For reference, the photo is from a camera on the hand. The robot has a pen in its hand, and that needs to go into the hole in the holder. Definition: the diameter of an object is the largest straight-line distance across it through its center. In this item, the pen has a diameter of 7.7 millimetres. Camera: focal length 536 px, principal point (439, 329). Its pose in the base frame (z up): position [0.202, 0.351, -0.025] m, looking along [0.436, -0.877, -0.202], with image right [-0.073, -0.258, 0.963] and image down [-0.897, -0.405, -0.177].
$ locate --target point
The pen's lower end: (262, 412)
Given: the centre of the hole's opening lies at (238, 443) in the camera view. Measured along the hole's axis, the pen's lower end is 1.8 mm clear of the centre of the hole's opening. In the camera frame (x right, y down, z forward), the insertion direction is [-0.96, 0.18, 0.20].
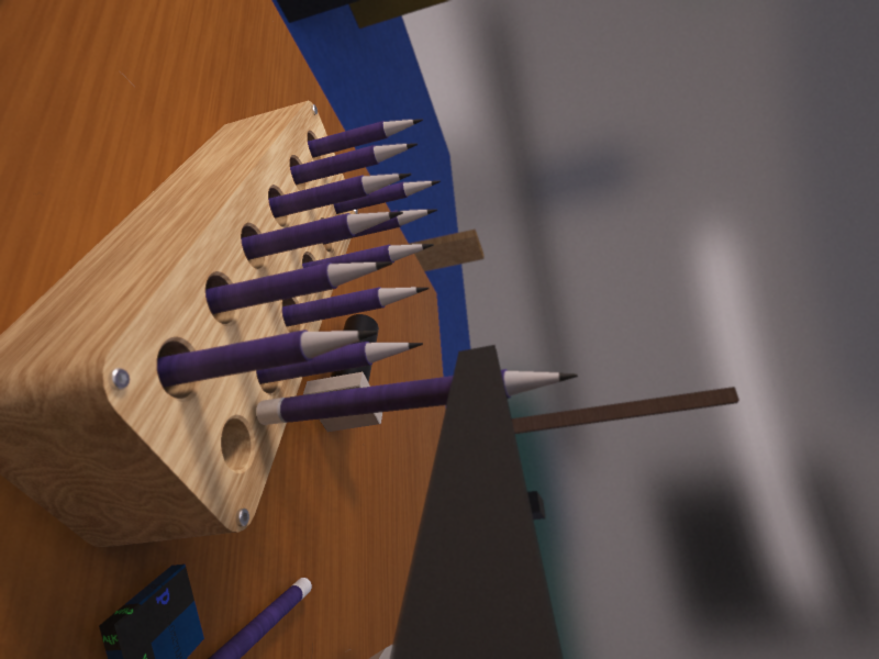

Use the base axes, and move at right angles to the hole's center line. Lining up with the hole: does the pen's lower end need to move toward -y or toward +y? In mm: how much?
+y, 7.9 mm
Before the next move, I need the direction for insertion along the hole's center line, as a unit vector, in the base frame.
[0.00, 0.00, -1.00]
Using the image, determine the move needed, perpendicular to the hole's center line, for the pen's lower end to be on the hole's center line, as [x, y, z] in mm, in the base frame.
[-11.2, 7.9, 0.0]
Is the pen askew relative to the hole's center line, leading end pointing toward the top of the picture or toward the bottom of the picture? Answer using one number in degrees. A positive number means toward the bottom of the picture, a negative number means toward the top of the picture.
-2
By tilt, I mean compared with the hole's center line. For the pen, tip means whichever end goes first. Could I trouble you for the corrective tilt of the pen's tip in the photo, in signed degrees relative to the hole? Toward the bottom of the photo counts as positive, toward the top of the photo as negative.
+2°
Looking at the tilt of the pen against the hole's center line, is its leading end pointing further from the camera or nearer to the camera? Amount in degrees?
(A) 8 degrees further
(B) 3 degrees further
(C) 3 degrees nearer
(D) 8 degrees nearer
A
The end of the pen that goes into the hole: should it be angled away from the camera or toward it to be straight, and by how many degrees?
Toward the camera, 8°
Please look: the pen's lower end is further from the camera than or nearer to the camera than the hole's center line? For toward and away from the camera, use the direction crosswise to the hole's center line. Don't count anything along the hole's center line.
Further
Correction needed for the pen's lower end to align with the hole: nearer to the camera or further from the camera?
Nearer
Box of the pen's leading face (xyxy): [255, 403, 268, 422]
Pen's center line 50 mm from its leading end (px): (408, 395)
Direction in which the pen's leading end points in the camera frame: [-0.93, 0.15, 0.33]
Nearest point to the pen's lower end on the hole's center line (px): (244, 442)
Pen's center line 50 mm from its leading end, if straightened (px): (414, 388)
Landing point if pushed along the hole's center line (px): (256, 413)
